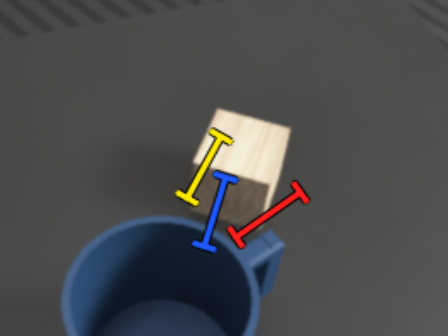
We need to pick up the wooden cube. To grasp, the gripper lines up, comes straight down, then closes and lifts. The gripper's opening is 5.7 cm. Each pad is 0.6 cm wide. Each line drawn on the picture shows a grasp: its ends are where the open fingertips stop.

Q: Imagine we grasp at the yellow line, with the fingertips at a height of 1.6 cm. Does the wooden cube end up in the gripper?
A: Yes
